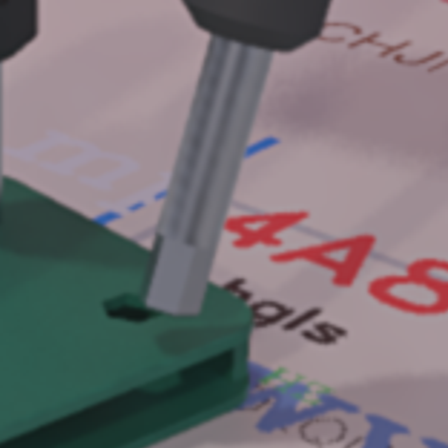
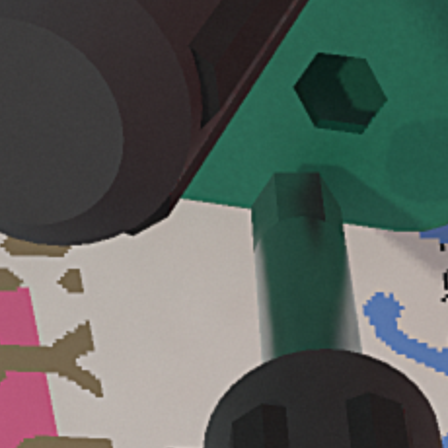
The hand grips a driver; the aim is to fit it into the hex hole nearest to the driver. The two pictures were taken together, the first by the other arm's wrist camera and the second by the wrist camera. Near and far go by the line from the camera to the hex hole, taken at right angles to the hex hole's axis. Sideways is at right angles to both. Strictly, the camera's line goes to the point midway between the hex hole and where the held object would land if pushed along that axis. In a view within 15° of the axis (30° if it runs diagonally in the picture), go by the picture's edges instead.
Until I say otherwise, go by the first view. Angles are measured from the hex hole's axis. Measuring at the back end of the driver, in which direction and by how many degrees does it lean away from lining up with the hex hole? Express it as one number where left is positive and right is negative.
-13°

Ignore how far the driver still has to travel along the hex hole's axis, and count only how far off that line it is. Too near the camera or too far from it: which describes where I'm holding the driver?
Too near the camera.

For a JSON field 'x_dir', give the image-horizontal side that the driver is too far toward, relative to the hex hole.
right

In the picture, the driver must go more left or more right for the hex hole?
More left

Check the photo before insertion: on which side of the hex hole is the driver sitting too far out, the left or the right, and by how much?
The right, 4.7 mm

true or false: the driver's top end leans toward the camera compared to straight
false

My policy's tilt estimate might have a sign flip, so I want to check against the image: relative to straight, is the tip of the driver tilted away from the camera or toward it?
The tip is tilted toward the camera.

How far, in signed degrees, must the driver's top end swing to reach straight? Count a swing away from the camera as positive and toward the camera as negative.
-12°
